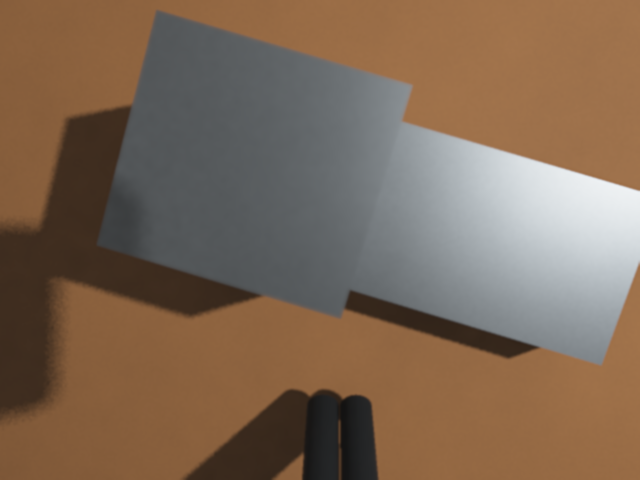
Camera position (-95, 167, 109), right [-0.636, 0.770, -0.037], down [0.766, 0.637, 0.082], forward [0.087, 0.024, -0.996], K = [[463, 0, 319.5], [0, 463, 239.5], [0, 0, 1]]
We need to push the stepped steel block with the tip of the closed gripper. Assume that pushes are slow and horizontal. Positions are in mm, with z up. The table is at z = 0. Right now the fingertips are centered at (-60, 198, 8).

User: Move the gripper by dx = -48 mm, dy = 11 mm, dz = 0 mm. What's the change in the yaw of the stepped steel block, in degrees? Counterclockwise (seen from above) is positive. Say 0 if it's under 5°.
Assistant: 16

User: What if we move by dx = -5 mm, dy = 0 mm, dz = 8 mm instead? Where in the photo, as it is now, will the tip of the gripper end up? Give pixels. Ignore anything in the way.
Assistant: (353, 409)

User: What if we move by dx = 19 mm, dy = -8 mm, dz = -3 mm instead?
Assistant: (259, 441)
